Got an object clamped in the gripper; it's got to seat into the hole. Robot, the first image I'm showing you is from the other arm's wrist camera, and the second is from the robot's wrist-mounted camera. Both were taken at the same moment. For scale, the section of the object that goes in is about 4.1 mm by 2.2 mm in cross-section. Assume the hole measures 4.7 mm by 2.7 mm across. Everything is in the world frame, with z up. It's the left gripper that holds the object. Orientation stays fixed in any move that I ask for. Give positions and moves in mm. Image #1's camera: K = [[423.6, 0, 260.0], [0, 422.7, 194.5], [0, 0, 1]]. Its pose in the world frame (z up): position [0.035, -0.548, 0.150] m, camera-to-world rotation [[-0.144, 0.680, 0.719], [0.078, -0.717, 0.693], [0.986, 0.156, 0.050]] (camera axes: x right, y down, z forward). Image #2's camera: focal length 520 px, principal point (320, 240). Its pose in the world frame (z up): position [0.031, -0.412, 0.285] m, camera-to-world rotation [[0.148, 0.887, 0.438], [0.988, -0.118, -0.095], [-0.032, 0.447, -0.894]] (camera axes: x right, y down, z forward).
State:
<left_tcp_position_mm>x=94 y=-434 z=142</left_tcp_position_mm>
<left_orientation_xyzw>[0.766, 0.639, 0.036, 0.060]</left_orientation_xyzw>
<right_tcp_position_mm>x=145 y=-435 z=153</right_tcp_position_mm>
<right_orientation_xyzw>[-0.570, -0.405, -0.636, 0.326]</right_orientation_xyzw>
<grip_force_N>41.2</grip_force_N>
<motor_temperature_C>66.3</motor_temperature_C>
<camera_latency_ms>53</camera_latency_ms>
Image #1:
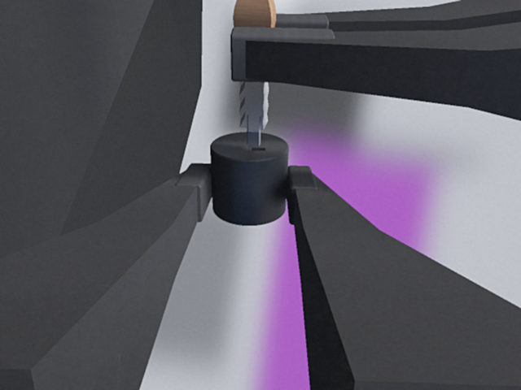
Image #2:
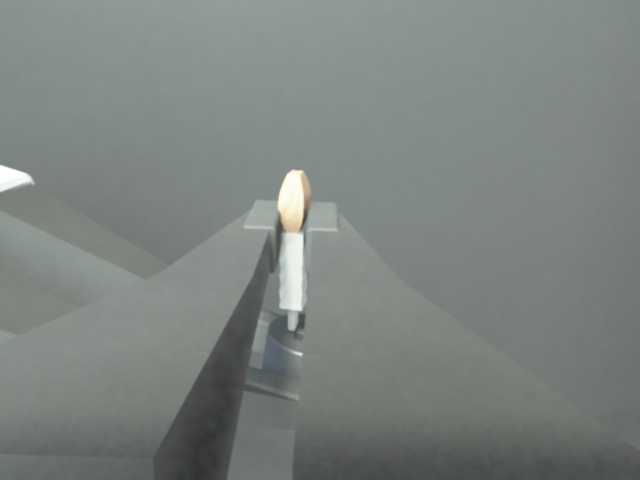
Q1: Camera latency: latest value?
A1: 53 ms
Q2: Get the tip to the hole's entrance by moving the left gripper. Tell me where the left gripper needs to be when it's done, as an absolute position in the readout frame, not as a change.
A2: x=96 y=-432 z=144
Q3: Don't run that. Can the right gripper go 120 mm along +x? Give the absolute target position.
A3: x=265 y=-435 z=153
